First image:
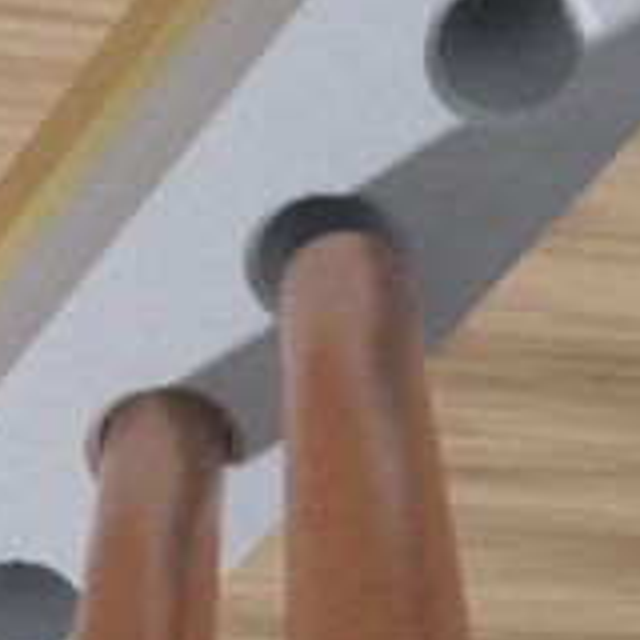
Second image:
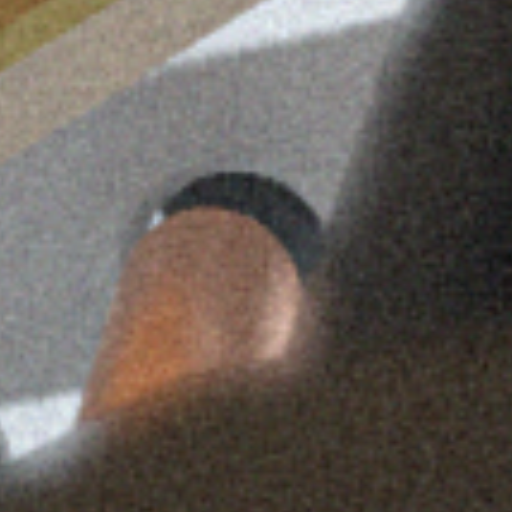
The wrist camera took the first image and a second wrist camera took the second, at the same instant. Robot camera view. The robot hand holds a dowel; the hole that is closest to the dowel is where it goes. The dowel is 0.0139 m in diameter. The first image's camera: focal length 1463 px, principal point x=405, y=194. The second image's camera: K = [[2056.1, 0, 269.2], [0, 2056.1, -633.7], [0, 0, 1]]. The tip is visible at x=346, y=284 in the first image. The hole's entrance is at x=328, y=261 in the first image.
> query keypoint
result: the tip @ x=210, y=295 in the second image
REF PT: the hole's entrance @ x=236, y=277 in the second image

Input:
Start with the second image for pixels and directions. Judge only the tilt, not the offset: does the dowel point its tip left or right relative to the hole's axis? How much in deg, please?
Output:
0.0 degrees
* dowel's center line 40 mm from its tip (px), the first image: x=369, y=534
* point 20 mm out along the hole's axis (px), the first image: x=336, y=364
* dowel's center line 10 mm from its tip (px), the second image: x=198, y=354
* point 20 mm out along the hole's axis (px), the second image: x=215, y=396
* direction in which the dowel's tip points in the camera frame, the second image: [0.06, 0.04, 1.00]
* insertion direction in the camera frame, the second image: [0.06, 0.04, 1.00]
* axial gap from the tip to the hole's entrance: 5 mm
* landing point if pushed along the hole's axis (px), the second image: x=215, y=269
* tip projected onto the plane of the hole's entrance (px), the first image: x=343, y=261

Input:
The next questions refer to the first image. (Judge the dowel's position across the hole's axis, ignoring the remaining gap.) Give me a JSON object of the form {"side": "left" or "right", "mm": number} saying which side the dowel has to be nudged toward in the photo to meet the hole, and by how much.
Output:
{"side": "left", "mm": 2}

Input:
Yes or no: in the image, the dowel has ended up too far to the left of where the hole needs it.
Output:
No
